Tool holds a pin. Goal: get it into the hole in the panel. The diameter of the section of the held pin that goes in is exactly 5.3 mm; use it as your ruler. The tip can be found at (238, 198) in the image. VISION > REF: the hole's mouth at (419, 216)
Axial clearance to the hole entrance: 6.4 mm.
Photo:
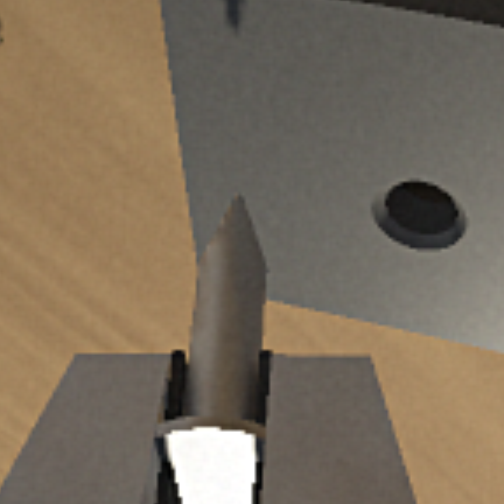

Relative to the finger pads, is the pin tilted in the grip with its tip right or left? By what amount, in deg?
0 degrees
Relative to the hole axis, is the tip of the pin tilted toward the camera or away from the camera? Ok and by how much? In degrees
Away, 6 degrees
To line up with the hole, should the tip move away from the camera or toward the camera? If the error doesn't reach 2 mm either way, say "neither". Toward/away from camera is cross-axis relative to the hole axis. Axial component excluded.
neither
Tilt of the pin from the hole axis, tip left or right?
Left
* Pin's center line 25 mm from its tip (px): (217, 454)
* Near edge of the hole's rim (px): (431, 192)
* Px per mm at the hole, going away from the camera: 8.0
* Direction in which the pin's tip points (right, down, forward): [0.01, -0.81, 0.58]
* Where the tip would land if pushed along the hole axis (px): (263, 148)
